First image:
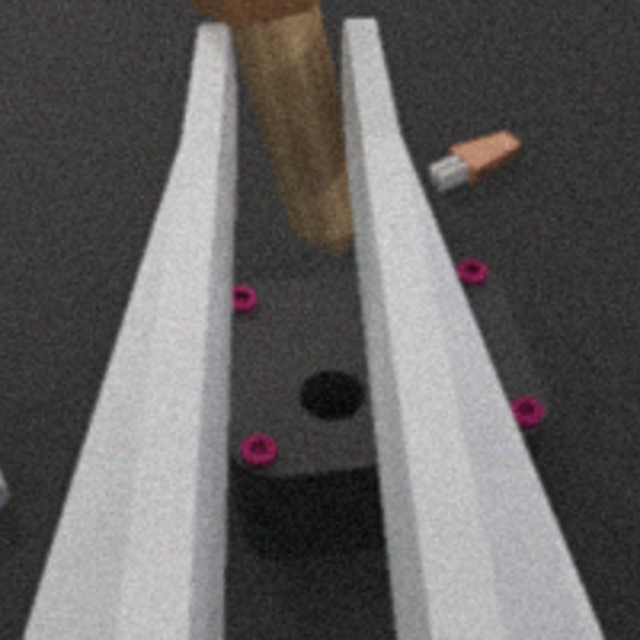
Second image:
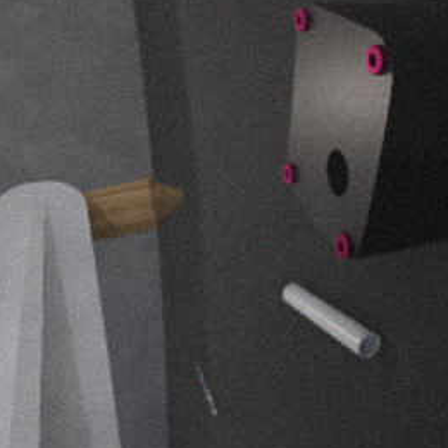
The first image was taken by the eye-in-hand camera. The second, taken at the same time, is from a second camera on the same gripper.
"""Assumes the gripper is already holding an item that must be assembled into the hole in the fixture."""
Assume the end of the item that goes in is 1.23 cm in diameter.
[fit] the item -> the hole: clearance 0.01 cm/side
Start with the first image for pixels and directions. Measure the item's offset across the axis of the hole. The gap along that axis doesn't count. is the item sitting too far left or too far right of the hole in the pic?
too far right
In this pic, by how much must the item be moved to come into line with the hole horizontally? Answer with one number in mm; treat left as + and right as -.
+1.0 mm
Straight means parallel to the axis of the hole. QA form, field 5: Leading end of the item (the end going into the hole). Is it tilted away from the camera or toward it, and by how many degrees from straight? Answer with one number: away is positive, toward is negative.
-2°
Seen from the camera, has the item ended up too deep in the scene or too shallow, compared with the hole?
Too shallow
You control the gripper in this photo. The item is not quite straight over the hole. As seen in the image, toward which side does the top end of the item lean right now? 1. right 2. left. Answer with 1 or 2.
2
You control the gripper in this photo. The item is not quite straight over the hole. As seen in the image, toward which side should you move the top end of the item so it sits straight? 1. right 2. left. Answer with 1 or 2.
1
